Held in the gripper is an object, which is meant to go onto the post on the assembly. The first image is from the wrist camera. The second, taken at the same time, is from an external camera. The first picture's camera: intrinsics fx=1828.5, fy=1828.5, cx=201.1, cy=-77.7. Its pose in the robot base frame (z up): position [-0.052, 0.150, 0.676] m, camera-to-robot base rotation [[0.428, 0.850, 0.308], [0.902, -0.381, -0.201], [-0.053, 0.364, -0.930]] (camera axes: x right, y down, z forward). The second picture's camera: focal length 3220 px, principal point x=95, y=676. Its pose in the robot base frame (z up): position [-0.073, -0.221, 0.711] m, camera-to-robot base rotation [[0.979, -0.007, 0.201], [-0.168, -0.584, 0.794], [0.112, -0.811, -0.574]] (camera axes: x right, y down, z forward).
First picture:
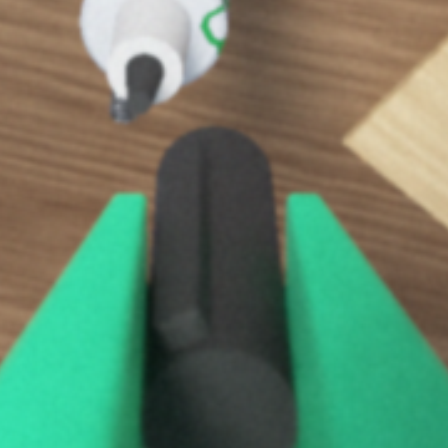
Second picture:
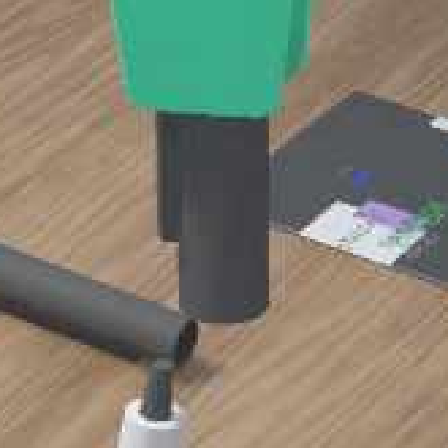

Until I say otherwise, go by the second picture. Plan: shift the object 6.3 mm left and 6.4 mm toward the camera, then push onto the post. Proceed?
Not yet. Tilt the object's tail end 9 deg right and 5 deg toward the camera, pivoting on its leading end. Then make that move, and guide it straight on.
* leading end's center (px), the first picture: x=214, y=180
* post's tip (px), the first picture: x=138, y=103
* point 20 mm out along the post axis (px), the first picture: x=118, y=211
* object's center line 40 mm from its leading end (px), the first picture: x=218, y=376
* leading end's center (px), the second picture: x=224, y=307
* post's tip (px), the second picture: x=162, y=364
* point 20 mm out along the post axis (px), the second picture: x=184, y=214
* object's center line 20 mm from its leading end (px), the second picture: x=222, y=149
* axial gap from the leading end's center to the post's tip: 5.3 mm
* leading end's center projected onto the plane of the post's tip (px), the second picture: x=218, y=346
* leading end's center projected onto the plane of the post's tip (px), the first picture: x=216, y=153
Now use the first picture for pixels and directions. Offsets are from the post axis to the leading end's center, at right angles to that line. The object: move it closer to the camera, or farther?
Closer
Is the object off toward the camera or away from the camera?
away from the camera
